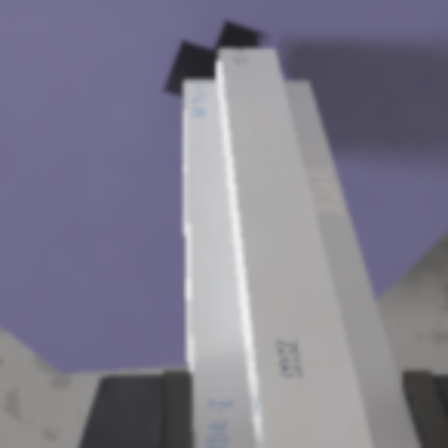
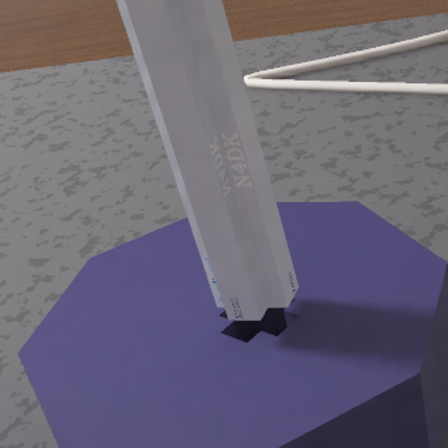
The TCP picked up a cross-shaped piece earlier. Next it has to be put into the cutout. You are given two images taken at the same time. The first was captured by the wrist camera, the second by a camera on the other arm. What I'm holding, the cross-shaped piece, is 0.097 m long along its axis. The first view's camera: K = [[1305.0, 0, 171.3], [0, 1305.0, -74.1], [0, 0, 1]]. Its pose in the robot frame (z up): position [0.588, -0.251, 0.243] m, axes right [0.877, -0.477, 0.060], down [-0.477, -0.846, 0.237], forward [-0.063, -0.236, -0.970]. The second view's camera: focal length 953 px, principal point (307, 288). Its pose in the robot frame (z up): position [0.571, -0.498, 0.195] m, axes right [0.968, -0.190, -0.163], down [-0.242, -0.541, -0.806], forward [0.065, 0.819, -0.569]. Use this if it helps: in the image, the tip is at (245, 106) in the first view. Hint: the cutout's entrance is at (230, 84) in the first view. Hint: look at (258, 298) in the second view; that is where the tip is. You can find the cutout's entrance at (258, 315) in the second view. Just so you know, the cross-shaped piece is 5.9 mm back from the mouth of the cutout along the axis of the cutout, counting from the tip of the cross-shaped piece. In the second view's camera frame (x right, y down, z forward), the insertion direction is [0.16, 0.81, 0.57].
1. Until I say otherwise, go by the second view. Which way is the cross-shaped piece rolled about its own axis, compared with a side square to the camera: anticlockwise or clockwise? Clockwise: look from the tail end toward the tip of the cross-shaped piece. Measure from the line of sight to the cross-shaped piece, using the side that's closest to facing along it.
Clockwise
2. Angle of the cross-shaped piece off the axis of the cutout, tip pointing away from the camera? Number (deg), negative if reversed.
-2
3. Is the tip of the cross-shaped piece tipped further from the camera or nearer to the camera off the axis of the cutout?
Nearer
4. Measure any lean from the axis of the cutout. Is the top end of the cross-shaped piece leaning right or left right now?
Left
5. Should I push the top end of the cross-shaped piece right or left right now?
Right
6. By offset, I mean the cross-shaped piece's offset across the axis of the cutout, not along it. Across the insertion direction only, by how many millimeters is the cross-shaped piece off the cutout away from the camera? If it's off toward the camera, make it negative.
-2 mm
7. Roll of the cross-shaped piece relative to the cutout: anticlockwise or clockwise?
Anticlockwise
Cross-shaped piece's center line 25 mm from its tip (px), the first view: (257, 180)
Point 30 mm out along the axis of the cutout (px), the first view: (255, 171)
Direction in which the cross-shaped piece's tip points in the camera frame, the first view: [0.00, -0.22, 0.98]
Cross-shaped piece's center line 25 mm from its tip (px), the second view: (229, 202)
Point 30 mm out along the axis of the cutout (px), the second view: (231, 204)
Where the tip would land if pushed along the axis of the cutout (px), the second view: (263, 319)
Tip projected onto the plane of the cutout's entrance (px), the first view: (241, 91)
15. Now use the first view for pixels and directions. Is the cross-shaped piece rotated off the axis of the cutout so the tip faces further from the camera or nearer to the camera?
Further
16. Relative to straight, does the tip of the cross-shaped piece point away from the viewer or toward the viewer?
away
